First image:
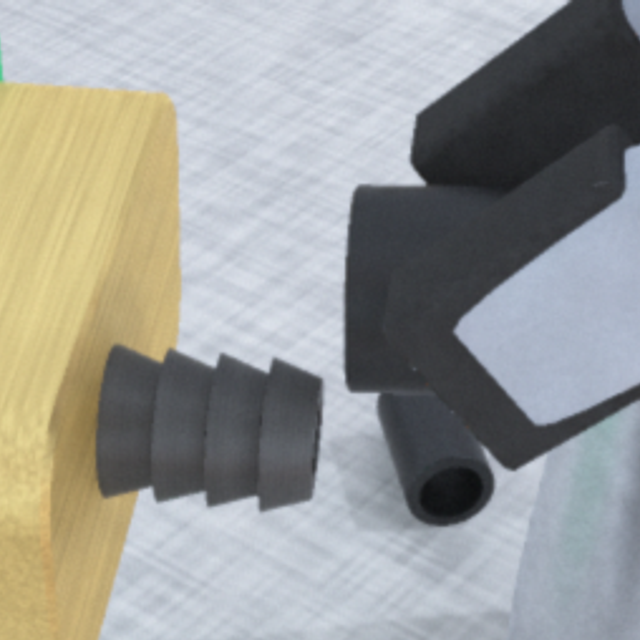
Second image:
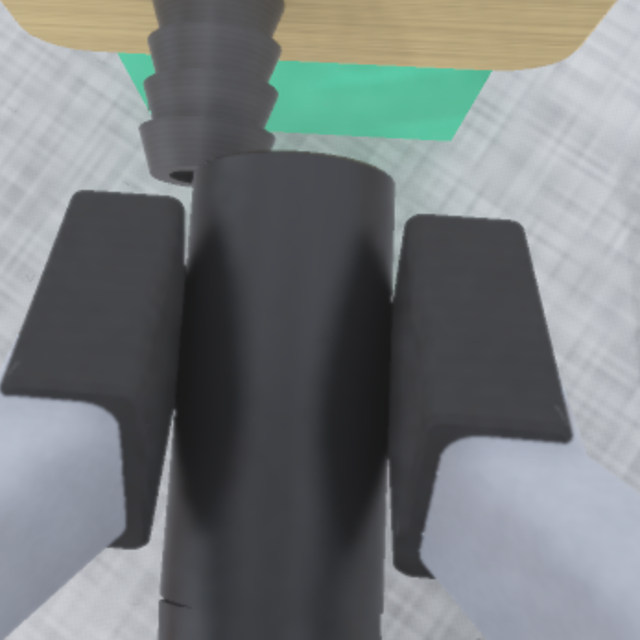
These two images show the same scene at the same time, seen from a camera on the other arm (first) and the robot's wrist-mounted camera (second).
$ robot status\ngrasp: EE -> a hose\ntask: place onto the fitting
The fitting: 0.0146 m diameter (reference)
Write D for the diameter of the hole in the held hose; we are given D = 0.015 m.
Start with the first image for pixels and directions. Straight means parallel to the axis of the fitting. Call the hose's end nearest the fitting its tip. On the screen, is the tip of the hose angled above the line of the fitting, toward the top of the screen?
No
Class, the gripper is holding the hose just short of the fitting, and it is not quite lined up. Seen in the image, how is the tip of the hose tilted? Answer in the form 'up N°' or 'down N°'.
down 3°
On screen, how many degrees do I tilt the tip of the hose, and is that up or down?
3°, up
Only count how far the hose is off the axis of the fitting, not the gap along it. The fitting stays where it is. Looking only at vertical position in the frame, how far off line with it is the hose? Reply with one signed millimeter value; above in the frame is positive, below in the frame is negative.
+14.0 mm
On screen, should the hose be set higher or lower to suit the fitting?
lower
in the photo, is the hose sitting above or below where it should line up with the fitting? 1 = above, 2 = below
1
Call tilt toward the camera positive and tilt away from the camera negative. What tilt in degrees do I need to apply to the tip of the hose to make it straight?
+2°
